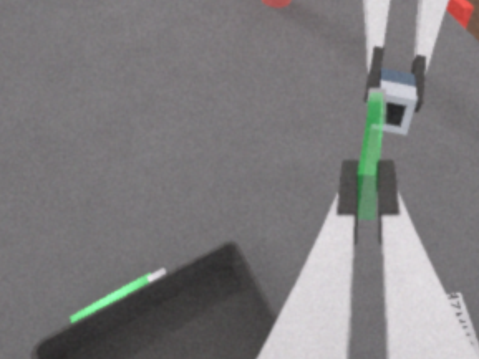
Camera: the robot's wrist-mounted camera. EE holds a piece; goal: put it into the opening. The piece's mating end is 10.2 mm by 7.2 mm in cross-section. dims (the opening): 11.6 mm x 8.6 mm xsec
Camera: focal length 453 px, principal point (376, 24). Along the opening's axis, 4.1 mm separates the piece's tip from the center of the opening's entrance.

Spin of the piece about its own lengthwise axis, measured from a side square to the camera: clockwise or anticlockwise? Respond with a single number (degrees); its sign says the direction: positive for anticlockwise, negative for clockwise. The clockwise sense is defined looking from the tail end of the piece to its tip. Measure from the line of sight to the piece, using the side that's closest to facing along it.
5

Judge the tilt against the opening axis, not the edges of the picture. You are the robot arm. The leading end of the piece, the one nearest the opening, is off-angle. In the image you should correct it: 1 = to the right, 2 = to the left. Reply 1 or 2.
2

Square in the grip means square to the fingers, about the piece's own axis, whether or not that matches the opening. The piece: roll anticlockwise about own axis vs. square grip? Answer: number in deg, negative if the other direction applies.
0

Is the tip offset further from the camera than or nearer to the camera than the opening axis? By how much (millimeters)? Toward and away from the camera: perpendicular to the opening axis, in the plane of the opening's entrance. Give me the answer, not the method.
Nearer, 10.8 mm

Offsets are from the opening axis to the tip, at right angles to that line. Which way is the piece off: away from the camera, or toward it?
toward

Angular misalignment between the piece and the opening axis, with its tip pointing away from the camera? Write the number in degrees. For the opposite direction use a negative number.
8

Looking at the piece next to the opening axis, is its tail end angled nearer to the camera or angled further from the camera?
Nearer

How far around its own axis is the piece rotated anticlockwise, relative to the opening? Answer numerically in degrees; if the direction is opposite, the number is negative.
12

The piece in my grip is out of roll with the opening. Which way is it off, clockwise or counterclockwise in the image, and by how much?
Counterclockwise, by 12°.

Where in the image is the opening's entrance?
(393, 114)

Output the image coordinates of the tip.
(377, 99)

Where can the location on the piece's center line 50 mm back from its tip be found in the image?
(370, 167)

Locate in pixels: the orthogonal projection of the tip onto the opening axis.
(393, 120)

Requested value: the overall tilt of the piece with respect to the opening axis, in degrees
8 degrees
